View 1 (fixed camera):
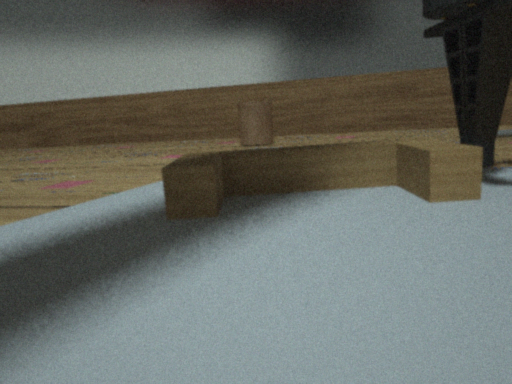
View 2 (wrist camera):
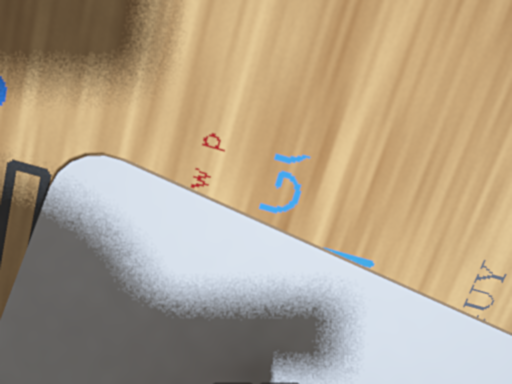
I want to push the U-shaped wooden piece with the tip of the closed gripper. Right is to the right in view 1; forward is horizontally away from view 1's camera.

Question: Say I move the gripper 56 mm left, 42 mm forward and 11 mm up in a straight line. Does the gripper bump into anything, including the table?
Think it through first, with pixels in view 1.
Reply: Path of the gripper's tip: (476, 165) to (369, 148)
Height above the table: 10 mm to 21 mm
After 21 mm, a finger hits the U-shaped wooden piece at (428, 138).
Answer: Yes.
